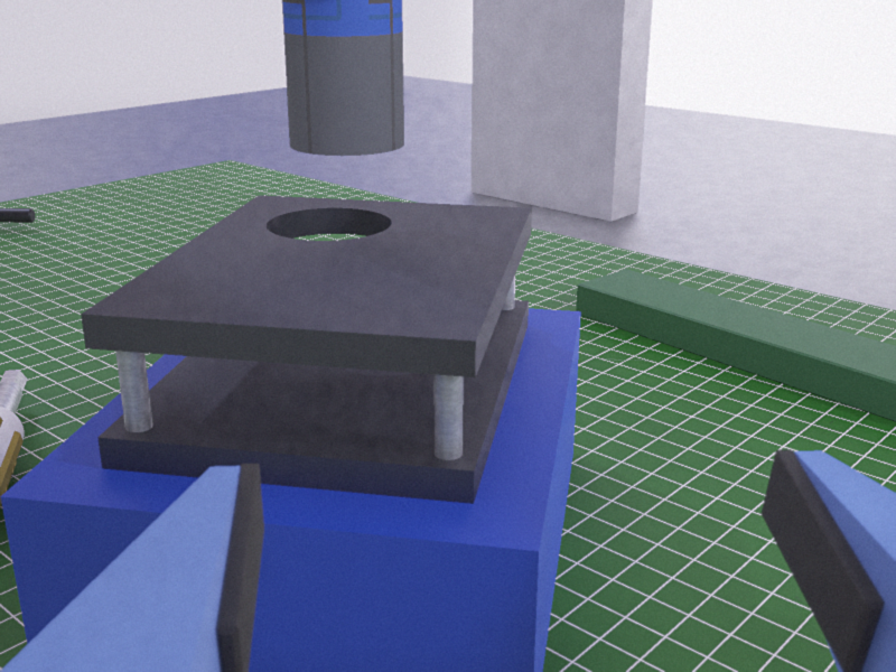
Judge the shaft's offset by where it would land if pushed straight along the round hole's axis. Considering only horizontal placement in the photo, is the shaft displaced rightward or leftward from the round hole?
It's displaced rightward.
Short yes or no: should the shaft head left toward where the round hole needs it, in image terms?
Yes
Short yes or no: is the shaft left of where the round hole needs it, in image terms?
No
